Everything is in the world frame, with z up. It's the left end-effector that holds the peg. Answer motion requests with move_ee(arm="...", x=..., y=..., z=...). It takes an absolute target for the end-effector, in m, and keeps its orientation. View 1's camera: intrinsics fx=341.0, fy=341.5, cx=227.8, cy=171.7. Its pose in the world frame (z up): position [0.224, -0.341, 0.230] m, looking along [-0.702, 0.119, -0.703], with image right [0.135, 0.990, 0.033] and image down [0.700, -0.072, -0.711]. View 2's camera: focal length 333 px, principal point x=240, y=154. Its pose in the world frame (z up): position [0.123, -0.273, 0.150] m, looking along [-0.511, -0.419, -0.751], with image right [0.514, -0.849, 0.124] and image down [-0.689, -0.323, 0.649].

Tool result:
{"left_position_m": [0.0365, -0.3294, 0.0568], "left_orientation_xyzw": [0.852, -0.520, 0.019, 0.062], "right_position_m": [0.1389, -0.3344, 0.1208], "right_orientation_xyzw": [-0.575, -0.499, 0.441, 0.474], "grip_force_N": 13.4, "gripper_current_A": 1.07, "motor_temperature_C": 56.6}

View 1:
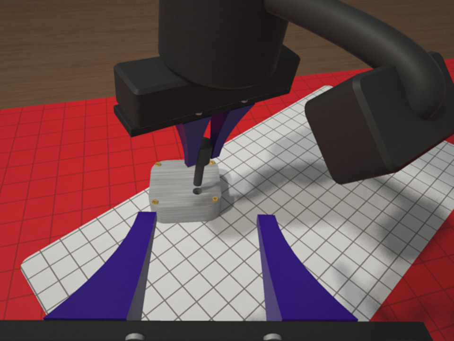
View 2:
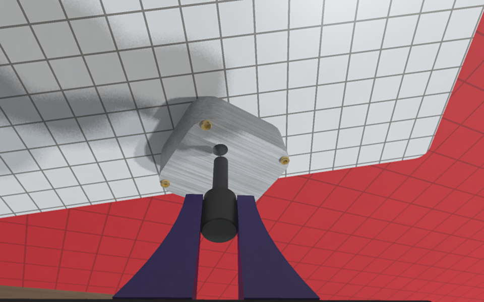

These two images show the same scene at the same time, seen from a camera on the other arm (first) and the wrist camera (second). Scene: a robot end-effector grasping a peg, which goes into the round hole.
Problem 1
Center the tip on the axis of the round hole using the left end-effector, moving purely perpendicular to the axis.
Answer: move_ee(arm="left", x=0.0367, y=-0.3297, z=0.0568)
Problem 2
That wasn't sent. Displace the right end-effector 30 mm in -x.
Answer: move_ee(arm="right", x=0.1089, y=-0.3344, z=0.1208)
